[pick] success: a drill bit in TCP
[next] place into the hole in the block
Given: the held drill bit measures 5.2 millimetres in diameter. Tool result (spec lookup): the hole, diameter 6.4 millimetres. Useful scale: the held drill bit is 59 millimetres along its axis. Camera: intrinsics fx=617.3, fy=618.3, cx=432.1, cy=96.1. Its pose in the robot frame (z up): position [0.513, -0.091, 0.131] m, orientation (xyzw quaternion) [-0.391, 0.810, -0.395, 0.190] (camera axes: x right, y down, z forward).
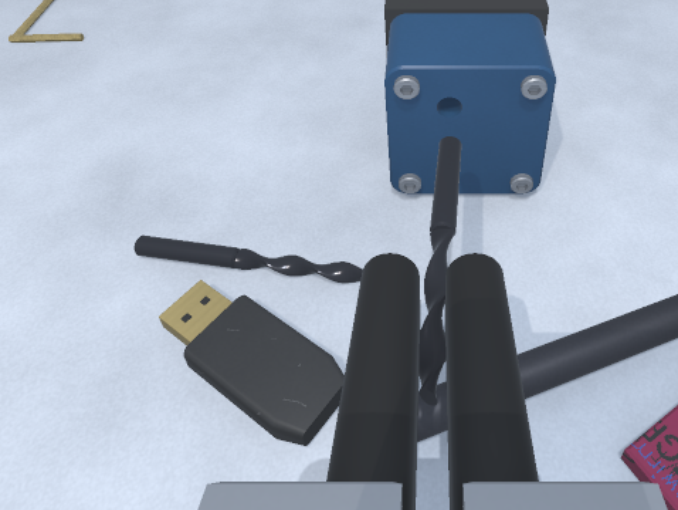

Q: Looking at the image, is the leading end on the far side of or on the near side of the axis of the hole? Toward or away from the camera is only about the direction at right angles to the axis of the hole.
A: Near side

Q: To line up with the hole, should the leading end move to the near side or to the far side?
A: Far side

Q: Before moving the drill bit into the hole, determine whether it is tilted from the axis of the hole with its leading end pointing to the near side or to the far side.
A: Far side

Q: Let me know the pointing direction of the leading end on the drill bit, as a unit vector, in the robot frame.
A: [0.73, -0.68, -0.04]

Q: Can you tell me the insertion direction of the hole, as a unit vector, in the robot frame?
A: [0.78, -0.62, 0.00]

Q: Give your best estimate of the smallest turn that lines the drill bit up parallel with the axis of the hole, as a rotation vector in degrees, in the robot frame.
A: [-1, -2, 5]
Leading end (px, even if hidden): [450, 143]
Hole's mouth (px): [449, 107]
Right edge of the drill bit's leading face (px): [459, 143]
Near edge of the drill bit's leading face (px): [450, 136]
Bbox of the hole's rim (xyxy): [436, 97, 462, 117]
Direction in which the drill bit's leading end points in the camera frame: [0.08, -0.59, 0.81]
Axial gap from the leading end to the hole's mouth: 15.2 mm
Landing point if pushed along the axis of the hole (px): [449, 102]
